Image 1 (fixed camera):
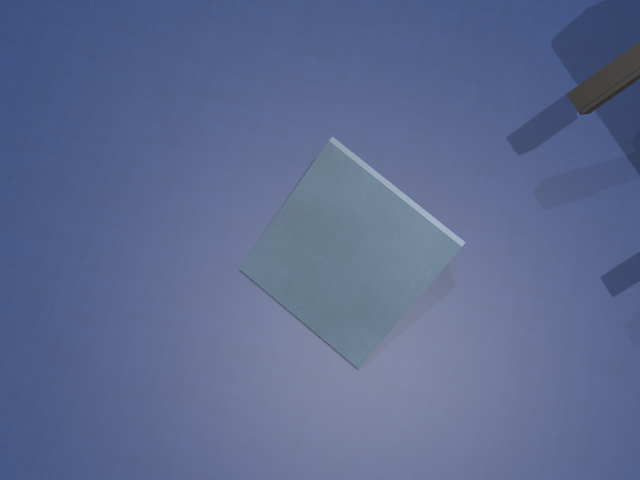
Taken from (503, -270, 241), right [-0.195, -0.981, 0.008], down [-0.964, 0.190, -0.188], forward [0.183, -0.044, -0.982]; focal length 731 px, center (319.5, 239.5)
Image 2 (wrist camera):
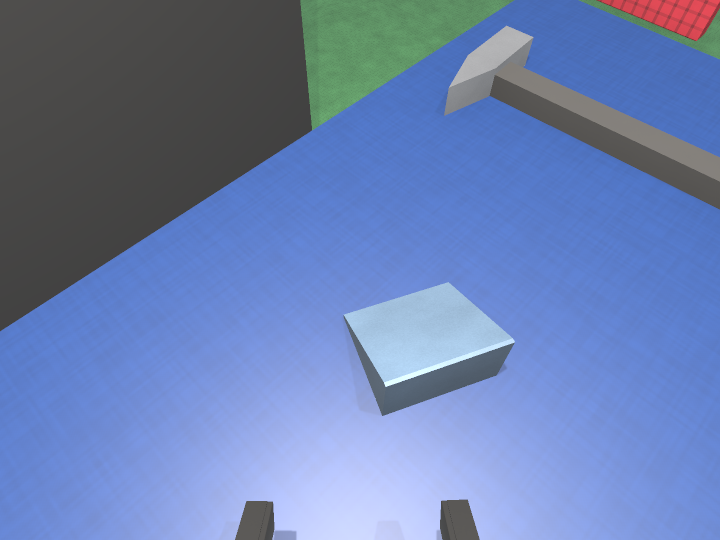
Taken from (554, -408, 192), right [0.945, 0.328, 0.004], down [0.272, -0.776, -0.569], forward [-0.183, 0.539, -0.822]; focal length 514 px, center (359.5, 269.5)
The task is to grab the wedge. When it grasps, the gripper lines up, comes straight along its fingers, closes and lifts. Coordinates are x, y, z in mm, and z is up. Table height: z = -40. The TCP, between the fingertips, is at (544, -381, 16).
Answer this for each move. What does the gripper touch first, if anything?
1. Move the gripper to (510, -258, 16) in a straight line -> Nothing
